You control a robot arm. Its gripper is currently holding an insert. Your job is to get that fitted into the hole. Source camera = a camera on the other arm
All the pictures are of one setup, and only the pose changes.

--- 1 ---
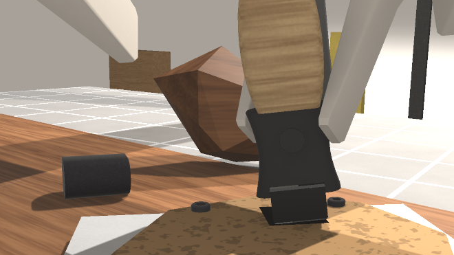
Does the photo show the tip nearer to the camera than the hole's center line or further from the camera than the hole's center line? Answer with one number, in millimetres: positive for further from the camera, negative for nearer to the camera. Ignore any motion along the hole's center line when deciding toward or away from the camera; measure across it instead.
-2
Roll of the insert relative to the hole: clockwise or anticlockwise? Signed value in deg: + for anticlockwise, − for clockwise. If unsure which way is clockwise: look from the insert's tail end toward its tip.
-15.0
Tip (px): (301, 213)
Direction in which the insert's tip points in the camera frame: [0.10, 0.97, 0.21]

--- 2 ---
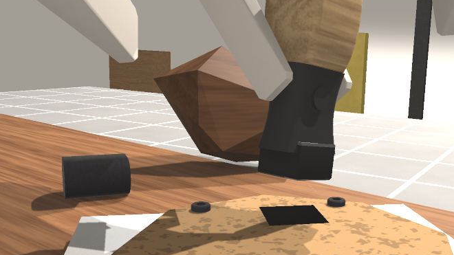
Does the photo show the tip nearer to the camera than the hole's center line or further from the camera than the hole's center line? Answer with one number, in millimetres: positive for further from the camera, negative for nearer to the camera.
-2
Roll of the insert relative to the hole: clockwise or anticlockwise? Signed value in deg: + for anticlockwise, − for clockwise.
35.1
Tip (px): (294, 176)
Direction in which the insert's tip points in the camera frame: [-0.12, 0.99, 0.04]

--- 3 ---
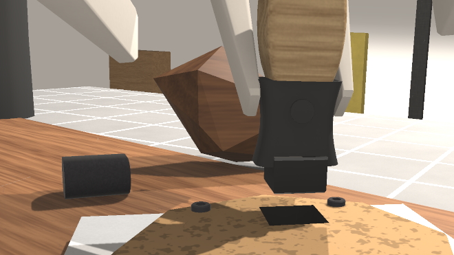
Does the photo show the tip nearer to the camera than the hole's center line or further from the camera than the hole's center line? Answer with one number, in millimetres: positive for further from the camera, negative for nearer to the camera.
0
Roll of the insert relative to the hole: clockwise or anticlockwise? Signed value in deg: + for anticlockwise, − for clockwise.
0.0
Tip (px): (293, 186)
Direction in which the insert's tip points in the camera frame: [-0.04, 0.98, 0.19]

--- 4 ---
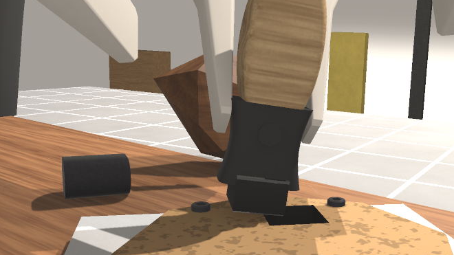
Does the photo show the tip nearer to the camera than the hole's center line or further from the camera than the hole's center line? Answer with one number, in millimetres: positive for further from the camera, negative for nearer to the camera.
2
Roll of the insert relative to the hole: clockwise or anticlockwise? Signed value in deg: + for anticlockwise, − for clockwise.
0.0
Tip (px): (254, 206)
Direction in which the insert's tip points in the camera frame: [-0.17, 0.97, 0.15]

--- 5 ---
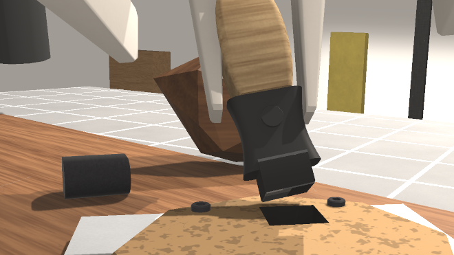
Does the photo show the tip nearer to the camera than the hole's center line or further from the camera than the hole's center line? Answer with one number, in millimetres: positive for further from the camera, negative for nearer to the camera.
6
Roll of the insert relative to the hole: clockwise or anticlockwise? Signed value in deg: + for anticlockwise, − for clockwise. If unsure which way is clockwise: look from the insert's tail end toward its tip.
-2.6
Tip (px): (287, 192)
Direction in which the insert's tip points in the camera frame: [0.25, 0.94, -0.23]

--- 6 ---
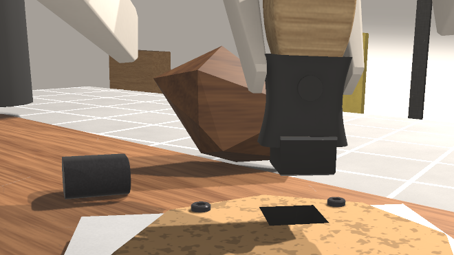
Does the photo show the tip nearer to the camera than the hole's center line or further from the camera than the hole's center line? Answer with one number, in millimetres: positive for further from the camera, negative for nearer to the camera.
-7
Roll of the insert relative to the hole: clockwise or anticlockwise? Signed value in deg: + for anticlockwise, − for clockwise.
-0.7
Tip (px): (301, 169)
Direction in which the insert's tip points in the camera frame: [-0.04, 0.98, 0.18]

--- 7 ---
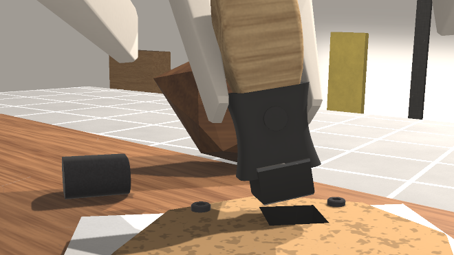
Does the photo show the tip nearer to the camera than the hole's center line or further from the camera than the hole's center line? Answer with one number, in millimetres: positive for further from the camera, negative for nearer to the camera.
-1
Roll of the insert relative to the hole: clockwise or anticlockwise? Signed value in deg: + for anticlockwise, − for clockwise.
3.6
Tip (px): (282, 194)
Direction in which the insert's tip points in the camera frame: [0.15, 0.98, 0.16]

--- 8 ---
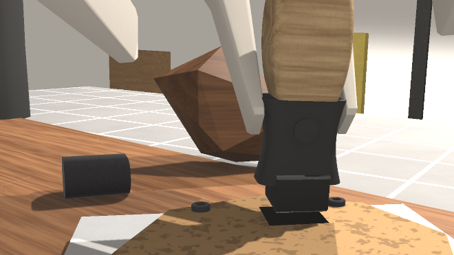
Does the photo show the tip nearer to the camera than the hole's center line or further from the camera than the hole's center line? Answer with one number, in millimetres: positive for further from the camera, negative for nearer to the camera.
-2
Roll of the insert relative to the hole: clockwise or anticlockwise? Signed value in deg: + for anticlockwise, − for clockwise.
0.5
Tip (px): (295, 203)
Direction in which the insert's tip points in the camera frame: [-0.06, 0.97, 0.22]
